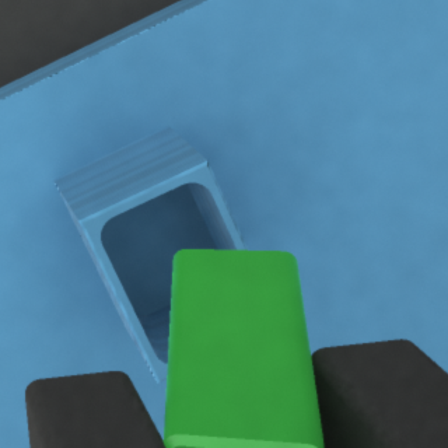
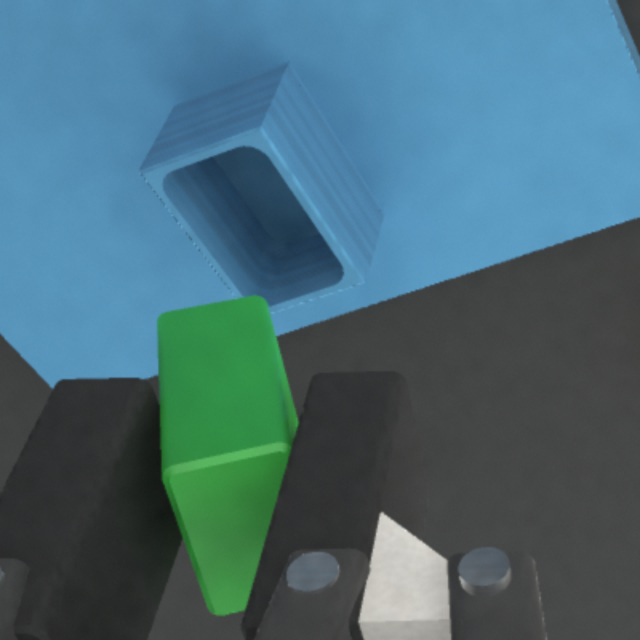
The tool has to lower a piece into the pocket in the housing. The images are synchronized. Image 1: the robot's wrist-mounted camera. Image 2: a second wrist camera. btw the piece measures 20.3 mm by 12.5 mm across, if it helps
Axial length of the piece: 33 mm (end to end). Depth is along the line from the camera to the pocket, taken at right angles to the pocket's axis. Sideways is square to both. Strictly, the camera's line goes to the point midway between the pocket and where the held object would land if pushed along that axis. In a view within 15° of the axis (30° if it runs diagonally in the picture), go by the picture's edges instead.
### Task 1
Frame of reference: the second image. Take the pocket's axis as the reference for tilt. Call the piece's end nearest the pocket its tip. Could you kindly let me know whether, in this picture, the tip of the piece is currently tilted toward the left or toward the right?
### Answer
The tip is tilted toward the left.
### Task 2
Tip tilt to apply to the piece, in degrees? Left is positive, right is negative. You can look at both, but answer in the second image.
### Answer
-12.6°
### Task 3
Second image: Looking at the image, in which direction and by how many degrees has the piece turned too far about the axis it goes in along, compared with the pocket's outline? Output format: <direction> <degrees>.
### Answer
clockwise 19.7
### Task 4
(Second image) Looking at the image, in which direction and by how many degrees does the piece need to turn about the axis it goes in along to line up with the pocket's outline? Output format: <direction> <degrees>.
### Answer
counterclockwise 19.7
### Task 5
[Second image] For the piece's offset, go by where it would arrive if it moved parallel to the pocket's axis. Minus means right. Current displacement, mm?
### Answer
-3.3 mm
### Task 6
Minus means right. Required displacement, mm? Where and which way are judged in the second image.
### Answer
3.3 mm
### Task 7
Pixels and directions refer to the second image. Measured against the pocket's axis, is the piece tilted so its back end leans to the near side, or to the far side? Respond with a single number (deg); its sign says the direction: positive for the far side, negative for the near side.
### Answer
-14.9
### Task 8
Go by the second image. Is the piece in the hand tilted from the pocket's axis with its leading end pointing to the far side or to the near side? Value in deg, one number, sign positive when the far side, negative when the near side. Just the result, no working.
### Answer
14.9
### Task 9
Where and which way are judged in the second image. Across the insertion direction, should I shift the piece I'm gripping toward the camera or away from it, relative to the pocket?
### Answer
I should shift it toward the camera.
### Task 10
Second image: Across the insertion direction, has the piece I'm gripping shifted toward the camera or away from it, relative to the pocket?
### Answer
It has shifted away from the camera.
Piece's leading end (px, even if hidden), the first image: (236, 328)
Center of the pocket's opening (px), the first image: (183, 275)
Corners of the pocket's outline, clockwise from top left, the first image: (93, 226), (203, 175), (271, 324), (163, 372)
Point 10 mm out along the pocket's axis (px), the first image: (207, 307)
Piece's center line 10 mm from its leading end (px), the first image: (238, 383)
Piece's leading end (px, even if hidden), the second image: (230, 372)
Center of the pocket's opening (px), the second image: (255, 230)
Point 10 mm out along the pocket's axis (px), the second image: (238, 274)
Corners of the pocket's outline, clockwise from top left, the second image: (152, 178), (257, 139), (351, 279), (254, 311)
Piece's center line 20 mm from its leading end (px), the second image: (241, 465)
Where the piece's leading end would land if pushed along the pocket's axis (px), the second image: (273, 256)
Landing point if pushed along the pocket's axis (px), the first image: (170, 246)
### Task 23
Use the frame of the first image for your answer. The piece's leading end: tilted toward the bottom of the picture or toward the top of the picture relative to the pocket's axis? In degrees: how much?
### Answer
8.8° up
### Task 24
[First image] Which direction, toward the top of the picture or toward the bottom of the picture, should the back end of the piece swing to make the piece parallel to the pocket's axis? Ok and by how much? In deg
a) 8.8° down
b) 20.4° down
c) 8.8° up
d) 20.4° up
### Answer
c
